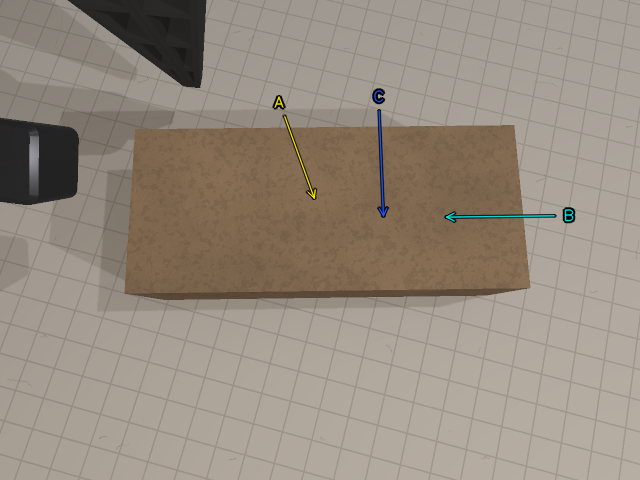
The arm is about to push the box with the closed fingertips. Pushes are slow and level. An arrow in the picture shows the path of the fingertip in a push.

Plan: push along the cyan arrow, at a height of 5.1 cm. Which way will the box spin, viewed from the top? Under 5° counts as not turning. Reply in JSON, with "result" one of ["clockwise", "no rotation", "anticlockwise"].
{"result": "no rotation"}
